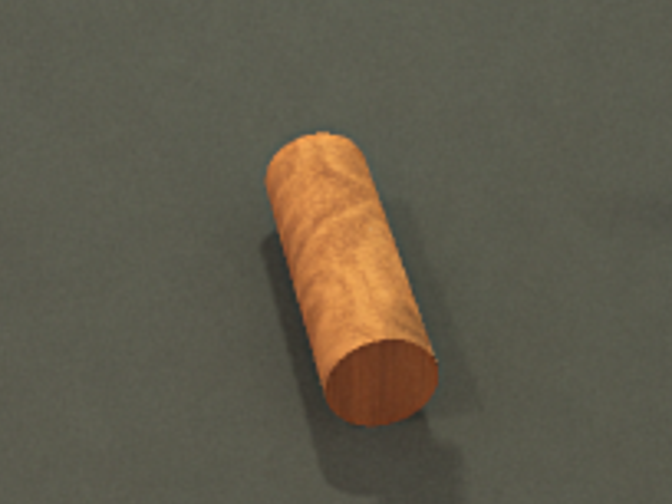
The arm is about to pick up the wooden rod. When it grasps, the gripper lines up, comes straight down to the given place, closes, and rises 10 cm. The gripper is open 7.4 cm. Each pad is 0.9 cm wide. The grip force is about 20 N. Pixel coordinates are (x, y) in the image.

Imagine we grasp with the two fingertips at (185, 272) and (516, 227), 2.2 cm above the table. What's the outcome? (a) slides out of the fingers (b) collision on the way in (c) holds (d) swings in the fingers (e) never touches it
a
